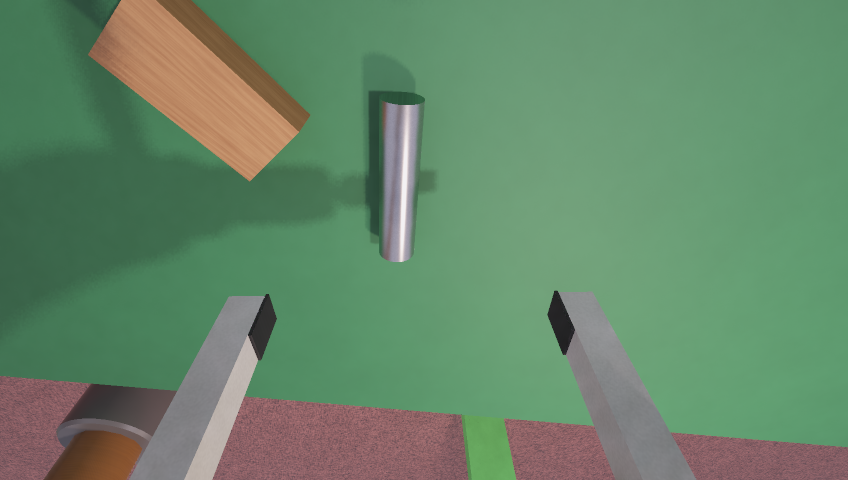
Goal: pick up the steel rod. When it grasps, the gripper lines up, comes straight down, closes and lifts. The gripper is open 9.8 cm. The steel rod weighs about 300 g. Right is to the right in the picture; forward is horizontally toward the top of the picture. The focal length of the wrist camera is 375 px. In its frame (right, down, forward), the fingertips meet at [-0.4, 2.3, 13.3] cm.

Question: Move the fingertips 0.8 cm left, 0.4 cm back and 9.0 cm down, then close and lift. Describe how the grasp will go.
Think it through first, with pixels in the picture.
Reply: Open fingertips: [308, 191] and [486, 190]
Their height above the table: 2.0 cm
Way in: clear.
The fingers overlap it by 0.3 cm from their tips.
They meet a corner or a slope.
That's too steep for friction to hold.
Answer: It slips out of the fingers as they lift.
